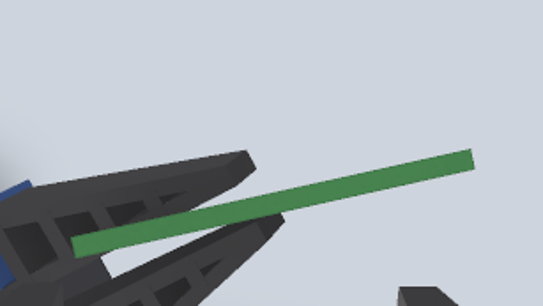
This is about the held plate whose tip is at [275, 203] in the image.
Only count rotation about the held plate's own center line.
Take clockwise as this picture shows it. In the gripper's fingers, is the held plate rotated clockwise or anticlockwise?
clockwise
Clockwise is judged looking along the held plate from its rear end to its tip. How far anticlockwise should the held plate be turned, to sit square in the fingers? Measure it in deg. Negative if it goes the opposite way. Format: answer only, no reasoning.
-17
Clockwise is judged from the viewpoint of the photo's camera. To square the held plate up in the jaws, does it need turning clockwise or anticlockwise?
anticlockwise
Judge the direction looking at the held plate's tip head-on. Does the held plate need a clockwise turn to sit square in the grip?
no
